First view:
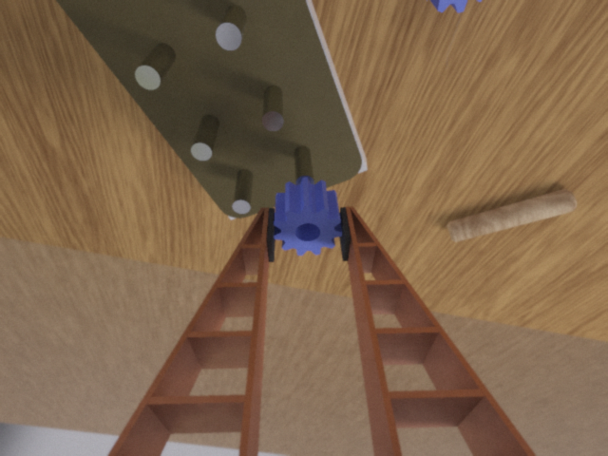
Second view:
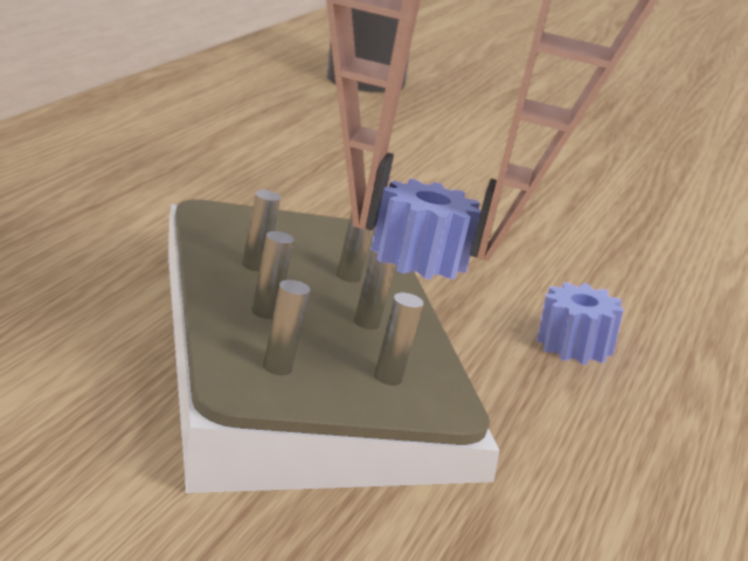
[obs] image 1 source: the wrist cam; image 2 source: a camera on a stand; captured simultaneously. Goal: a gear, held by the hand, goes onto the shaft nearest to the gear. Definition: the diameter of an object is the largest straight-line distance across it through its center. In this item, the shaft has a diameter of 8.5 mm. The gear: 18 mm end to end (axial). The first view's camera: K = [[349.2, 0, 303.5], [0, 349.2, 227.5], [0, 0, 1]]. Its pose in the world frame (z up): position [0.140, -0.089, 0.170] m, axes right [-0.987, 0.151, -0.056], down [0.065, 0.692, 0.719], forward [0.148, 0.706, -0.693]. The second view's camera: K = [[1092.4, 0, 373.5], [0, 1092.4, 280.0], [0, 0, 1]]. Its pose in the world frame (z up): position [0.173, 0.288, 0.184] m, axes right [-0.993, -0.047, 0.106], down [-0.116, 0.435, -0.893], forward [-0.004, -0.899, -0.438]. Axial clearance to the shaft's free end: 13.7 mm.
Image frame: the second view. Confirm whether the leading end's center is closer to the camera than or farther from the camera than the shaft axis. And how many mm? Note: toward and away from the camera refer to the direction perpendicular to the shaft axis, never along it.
0.7 mm closer
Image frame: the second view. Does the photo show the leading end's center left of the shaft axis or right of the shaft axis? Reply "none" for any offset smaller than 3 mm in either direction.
none
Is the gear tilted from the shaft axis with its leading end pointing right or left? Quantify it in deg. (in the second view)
2 deg right
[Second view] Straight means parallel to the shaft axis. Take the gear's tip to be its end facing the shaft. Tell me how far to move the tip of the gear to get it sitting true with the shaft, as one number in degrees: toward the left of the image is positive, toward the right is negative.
2°
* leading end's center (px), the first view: [306, 203]
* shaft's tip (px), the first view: [305, 183]
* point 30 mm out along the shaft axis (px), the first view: [309, 228]
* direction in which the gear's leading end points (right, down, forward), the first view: [-0.02, -0.69, 0.73]
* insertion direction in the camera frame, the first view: [-0.05, -0.69, 0.73]
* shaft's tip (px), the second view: [408, 299]
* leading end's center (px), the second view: [419, 257]
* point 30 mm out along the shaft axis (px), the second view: [434, 203]
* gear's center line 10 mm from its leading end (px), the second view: [426, 225]
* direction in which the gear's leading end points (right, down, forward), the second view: [-0.19, 0.89, 0.40]
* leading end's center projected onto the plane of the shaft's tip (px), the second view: [407, 300]
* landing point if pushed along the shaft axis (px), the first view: [304, 184]
